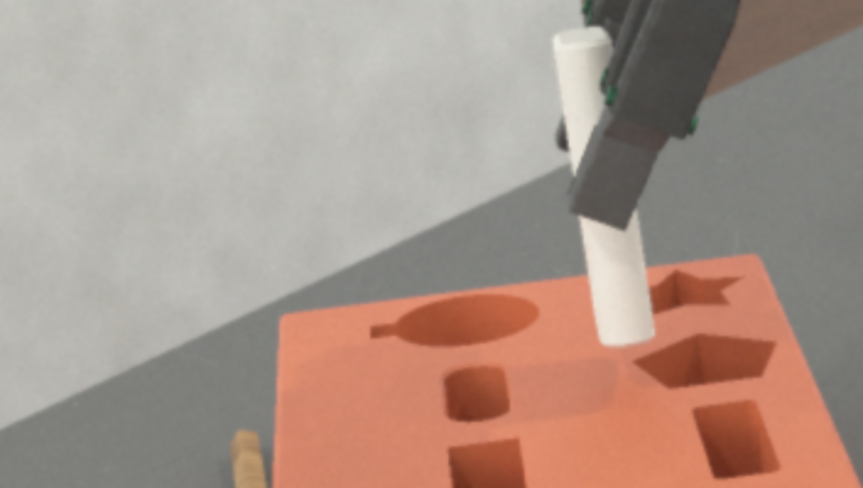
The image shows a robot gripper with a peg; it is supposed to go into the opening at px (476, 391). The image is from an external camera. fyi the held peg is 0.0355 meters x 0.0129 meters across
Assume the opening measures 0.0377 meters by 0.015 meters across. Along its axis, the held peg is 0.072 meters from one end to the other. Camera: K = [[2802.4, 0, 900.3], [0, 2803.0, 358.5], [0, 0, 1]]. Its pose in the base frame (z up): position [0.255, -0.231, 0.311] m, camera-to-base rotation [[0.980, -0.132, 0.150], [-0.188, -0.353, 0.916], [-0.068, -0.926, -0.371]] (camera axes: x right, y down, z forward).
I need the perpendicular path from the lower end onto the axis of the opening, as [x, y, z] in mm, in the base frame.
[-37.1, 4.9, 0.0]

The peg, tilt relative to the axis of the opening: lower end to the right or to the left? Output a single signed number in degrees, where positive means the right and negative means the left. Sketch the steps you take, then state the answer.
Lower end at (625, 333)
50 mm back along its center line: (595, 128)
If it were straight, that would be at (603, 134)
The difference has a component of 6.7 px to the left
At about 4.27 px/mm, that's 6.7 / 4.27 = 1.6 mm
Its top leans asin(1.6 / 50) = 2° that way, so its lower end points to the right
Answer: +2

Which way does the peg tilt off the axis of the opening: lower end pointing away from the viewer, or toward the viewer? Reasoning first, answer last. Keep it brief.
If it were straight, the peg would be seen about 69° from end-on
It's seen about 78° from end-on
Its top leans 78 - 69 = 9° away from the viewer, so its lower end points toward the viewer
Answer: Toward

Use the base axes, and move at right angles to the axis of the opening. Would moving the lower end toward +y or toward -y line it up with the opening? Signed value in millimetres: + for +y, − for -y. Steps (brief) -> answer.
Move to the right ≈ -37.2 mm, along [1.00, -0.03, 0.00]
Move away from the viewer ≈ 3.8 mm, along [0.03, 1.00, 0.00]
y: -37.2 × -0.03 + 3.8 × 1.0 = 4.9 mm
Answer: +4.9

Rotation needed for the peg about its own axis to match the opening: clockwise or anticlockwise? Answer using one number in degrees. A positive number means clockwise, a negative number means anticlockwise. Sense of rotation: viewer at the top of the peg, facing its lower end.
-1

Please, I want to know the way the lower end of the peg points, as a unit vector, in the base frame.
[0.03, -0.16, -0.99]

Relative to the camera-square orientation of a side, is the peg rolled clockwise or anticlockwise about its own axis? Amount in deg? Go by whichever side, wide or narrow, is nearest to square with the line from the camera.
2° anticlockwise
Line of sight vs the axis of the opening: 68°
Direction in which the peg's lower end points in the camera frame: [0.12, 0.97, 0.23]
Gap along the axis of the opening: 11.6 mm
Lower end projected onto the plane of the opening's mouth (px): (630, 377)
